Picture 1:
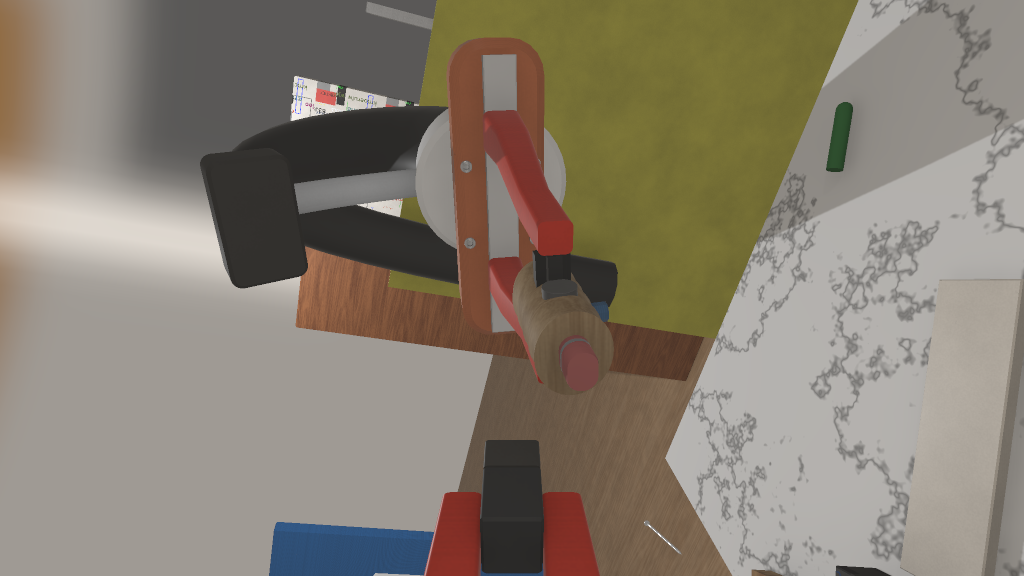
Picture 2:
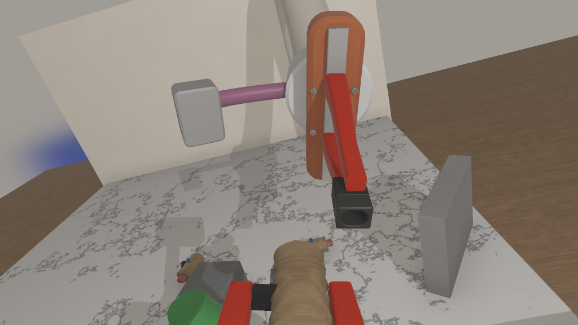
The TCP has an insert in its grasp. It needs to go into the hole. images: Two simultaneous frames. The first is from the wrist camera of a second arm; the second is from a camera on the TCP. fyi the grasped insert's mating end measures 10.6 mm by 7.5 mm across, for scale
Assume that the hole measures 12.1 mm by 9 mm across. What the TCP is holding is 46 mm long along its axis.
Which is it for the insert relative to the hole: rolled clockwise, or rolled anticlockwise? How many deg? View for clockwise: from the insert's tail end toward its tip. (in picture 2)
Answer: clockwise, 4 degrees
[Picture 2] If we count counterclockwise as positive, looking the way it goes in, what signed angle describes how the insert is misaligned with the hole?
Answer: -4°
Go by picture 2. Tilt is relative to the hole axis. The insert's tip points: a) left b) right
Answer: a
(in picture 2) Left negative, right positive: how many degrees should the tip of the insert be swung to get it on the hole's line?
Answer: 2°
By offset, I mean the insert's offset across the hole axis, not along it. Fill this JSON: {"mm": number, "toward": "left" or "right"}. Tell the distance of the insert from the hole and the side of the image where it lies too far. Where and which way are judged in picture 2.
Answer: {"mm": 26.9, "toward": "left"}
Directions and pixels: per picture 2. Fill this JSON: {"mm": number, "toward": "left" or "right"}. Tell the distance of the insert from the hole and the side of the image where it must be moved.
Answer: {"mm": 26.9, "toward": "right"}
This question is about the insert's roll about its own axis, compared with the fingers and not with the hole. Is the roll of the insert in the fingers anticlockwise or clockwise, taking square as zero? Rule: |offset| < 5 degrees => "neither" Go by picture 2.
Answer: neither
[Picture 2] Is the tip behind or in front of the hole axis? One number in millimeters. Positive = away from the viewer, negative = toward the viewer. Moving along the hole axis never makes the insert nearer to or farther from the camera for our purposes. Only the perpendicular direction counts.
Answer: 13.0
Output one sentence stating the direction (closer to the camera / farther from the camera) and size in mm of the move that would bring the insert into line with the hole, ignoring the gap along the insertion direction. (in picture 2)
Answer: Move it 13.0 mm closer to the camera.
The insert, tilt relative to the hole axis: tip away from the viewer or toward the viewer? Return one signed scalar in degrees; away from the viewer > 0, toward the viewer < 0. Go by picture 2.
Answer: 8
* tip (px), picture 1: [583, 372]
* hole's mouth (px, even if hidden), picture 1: [511, 464]
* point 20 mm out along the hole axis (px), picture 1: [511, 413]
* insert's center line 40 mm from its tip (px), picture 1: [546, 299]
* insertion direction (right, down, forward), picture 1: [0.00, 0.42, -0.91]
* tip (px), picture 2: [298, 246]
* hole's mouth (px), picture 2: [354, 218]
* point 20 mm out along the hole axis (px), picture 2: [362, 253]
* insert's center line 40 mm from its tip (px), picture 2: [300, 318]
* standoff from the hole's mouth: 1.8 mm
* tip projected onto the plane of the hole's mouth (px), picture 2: [298, 243]
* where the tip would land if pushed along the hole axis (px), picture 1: [584, 376]
